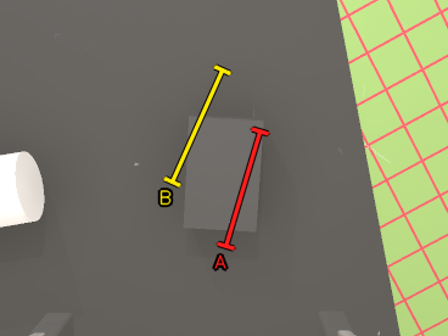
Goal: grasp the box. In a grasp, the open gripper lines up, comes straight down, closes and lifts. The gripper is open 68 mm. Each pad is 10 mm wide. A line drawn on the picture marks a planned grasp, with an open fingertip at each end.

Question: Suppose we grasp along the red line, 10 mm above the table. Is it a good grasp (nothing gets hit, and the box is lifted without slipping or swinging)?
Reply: No
